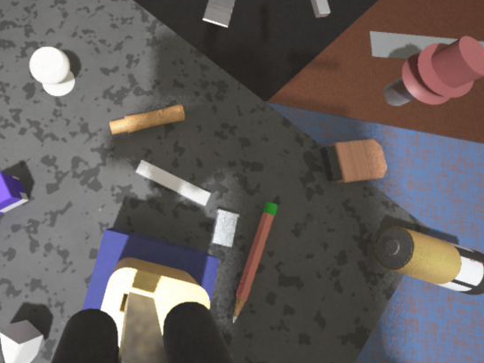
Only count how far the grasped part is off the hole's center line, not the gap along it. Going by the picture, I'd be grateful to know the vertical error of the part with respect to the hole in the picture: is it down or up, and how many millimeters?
Up, 4 mm
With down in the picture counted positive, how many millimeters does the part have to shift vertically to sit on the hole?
4 mm
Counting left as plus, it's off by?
-2 mm
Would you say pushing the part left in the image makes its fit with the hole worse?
No
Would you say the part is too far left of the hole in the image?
No
